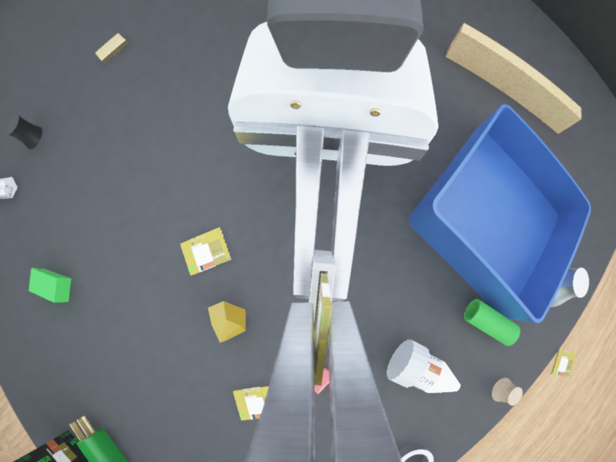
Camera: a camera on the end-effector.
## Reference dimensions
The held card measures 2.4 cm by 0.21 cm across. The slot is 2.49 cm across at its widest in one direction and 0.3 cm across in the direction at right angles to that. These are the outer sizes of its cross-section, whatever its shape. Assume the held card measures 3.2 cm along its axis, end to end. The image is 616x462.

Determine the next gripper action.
It's lined up and straight, so push it straight in.
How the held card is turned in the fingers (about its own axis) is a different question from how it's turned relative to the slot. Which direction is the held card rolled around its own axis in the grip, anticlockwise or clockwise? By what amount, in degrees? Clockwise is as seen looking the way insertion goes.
clockwise, 7°
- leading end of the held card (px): [320, 305]
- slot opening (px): [320, 303]
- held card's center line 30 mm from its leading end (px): [322, 345]
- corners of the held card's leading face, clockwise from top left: [321, 273], [327, 273], [320, 335], [314, 335]
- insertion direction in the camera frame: [0.03, -0.11, 0.99]
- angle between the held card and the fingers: 15°
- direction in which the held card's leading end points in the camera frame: [0.03, -0.11, 0.99]
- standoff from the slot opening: 1.9 mm
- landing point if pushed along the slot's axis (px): [320, 303]
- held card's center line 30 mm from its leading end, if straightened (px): [322, 345]
